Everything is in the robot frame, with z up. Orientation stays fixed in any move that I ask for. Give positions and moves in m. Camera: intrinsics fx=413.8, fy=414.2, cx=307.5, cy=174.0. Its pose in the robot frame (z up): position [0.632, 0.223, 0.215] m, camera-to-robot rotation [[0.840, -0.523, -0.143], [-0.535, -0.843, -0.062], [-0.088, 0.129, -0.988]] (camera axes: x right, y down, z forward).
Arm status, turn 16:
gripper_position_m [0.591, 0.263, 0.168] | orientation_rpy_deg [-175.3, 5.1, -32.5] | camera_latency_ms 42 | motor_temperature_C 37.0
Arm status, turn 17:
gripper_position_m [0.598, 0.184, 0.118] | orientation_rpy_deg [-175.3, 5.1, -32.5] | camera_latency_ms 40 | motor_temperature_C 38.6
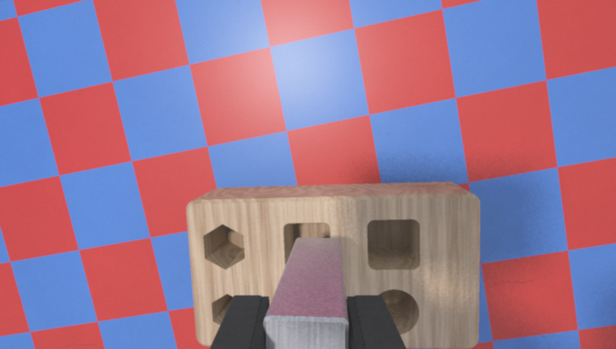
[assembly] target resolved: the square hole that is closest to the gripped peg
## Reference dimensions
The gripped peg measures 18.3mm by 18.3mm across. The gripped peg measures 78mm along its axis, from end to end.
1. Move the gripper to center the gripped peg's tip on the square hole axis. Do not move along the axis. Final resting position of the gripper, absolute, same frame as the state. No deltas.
[0.593, 0.187, 0.118]

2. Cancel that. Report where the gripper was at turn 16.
[0.591, 0.263, 0.168]
